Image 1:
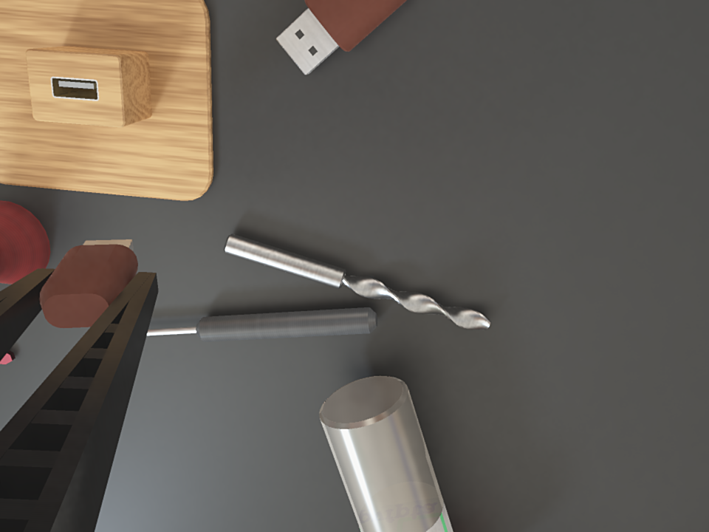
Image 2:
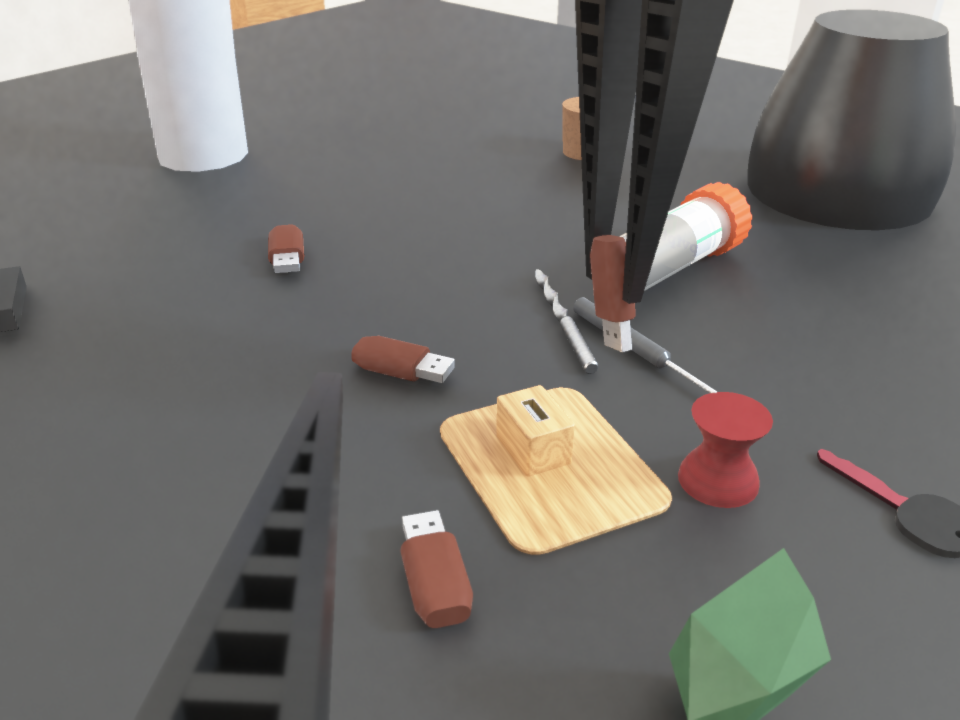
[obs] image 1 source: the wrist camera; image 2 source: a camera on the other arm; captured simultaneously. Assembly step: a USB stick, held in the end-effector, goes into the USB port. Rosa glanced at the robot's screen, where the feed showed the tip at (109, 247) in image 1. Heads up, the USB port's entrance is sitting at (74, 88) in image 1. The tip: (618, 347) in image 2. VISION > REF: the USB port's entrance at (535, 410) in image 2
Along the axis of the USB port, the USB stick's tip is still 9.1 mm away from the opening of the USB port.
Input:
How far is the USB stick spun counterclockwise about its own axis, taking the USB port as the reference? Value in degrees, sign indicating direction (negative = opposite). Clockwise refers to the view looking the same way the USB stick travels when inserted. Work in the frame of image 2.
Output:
+1

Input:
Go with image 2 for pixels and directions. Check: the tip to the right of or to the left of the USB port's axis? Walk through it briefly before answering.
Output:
Tip at (618, 347), USB port at (535, 410)
Gap along the axis ≈ 9.1 mm
Pushed straight in, it lands at (615, 367)
Its miss has a component of 77.0 px right
Scale that way ≈ 2.78 px/mm
Offset = 77.0 / 2.78 = 27.7 mm
Final answer: right

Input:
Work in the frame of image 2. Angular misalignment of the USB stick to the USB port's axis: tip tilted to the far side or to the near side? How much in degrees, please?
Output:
near side, 15°

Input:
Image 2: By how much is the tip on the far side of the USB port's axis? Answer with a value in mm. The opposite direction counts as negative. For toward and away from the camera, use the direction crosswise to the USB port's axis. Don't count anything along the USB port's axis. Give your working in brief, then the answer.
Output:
Image 2: tip at (618, 347), USB port at (535, 410)
Image 1: tip at (109, 247), USB port at (74, 88)
Let g be the gap along the axis, d the offset away from image 2's camera, and s the offset to the right in image 2
s ≈ 27.7 mm
In image 2 it looks 24.6 mm out along the axis: 0.79 g + 0.61 d - 0.03 s = 24.6
In image 1 it looks 3.5 mm out along the axis: 0.51 g - 0.6 d + 0.62 s = 3.5
Solving: g = 8.8 mm, d = 30.3 mm
Final answer: +30.3

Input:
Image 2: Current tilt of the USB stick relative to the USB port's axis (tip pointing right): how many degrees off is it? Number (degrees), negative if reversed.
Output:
+10

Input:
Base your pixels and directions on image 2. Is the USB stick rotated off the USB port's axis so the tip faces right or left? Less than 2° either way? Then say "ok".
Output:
right
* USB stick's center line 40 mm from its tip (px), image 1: (77, 309)
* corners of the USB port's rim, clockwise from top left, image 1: (51, 77), (96, 81), (97, 99), (53, 96)
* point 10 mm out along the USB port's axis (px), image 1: (53, 92)
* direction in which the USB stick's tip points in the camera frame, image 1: [-0.17, -0.35, 0.92]
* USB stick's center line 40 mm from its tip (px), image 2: (608, 240)
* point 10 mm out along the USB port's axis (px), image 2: (536, 386)
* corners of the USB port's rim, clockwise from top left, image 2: (521, 402), (533, 398), (549, 418), (537, 421)
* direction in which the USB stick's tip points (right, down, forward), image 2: [0.13, 0.94, 0.32]
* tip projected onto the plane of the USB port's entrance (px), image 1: (125, 237)
